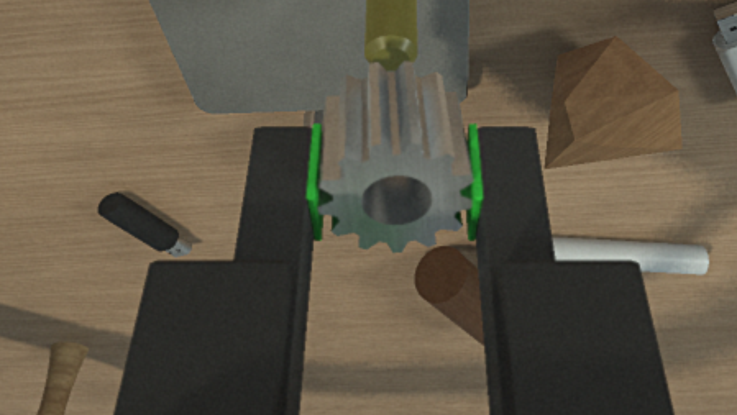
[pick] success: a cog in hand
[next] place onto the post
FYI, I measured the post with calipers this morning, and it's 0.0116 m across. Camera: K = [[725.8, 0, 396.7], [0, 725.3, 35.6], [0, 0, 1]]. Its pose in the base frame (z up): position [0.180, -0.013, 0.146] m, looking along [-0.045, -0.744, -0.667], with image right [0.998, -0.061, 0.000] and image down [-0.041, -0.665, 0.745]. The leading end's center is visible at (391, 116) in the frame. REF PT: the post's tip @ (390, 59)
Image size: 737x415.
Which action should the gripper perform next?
Tilt the cog's rear end 3° to the left and 14° away from the viewer, pivoting on its leading end. Move the cog 0.0012 m away from the viewer. Then guide it straight on.
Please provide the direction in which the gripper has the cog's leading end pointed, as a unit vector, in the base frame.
[-0.06, -0.23, -0.97]
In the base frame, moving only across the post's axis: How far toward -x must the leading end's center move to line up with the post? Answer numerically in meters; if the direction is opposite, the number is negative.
0.0003
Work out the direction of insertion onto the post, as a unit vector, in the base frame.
[0.00, 0.00, -1.00]
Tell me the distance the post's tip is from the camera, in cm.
15.4 cm
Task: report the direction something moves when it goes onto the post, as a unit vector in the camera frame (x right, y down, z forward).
[0.00, -0.75, 0.67]
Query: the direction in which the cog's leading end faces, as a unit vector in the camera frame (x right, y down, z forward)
[-0.05, -0.57, 0.82]
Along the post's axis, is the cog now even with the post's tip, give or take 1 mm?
No
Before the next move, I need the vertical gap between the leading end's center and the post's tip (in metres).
0.0155 m
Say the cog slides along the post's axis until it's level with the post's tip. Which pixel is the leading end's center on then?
(392, 56)
